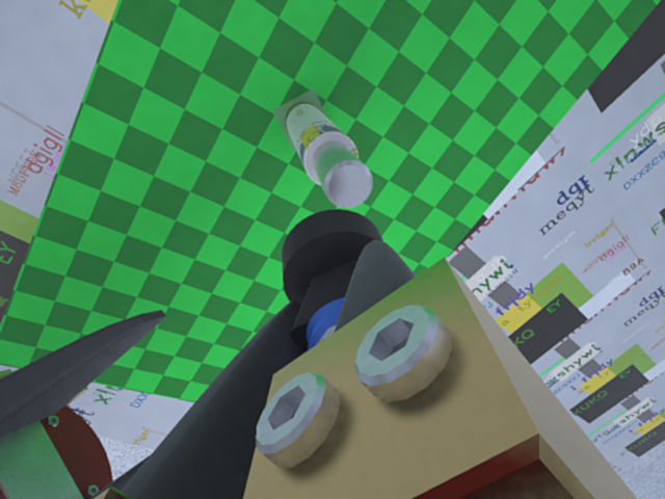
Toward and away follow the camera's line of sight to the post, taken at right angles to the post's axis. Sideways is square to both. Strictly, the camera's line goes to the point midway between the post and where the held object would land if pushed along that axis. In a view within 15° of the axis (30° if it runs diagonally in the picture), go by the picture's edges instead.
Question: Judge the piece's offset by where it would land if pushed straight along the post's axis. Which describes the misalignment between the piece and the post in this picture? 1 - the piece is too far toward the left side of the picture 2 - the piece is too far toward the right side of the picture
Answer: 1

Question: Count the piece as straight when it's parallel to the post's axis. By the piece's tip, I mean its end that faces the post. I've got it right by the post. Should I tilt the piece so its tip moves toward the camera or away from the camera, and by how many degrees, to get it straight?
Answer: Tip away from the camera, 6°

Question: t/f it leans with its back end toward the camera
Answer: false

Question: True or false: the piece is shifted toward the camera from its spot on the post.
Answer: False

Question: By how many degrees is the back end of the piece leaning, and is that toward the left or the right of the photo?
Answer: 6°, toward the left.
